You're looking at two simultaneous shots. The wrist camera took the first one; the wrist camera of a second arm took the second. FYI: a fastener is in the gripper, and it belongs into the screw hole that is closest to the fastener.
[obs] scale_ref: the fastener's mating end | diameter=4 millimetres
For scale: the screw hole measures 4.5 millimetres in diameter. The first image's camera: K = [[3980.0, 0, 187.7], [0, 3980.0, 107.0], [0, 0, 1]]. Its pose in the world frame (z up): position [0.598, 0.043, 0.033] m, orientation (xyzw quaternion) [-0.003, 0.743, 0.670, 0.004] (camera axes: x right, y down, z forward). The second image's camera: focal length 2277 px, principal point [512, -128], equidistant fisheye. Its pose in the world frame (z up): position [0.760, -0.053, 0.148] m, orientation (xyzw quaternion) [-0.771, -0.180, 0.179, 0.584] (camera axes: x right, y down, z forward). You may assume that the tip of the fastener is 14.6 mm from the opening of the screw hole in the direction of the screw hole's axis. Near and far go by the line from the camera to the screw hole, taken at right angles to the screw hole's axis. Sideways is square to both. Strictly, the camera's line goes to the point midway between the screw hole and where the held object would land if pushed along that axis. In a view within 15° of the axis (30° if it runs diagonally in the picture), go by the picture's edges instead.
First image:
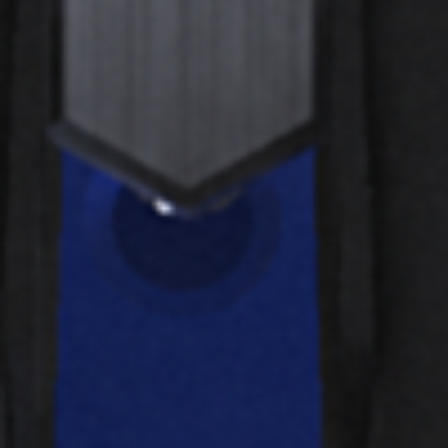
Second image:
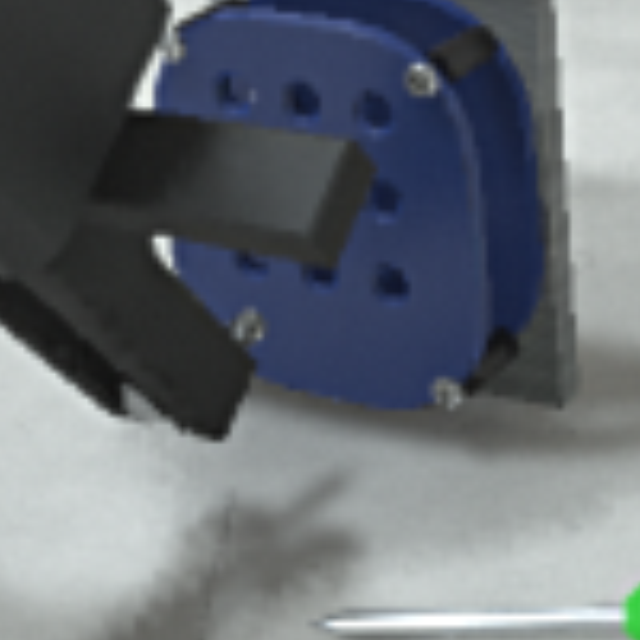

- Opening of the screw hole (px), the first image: [182, 218]
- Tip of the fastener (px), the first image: [188, 146]
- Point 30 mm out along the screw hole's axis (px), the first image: [180, 124]
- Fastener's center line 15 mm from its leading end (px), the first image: [188, 88]
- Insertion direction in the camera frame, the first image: [0.00, 0.10, 0.99]
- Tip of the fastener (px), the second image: [254, 323]
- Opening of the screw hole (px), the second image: [318, 272]
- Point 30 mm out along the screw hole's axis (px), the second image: [182, 367]
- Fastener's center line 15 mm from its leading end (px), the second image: [184, 372]
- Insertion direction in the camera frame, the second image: [0.49, -0.25, 0.84]
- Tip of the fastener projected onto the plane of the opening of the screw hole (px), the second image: [318, 278]
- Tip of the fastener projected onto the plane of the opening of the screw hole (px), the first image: [189, 189]

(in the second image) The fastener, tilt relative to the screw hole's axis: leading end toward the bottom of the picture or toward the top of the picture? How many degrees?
0 degrees

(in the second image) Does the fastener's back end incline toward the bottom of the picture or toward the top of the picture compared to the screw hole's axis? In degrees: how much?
0 degrees

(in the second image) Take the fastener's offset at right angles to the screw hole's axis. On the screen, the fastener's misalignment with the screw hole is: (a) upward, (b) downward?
(b) downward

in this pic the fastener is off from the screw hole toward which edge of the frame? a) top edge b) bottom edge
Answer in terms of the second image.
b

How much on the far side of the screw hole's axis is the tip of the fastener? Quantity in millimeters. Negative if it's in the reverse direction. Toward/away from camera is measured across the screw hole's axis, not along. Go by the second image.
+0.7

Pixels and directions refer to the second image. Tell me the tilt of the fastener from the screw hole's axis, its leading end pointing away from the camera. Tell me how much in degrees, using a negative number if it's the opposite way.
0

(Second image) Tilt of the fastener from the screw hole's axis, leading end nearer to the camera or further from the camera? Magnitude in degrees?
0 degrees
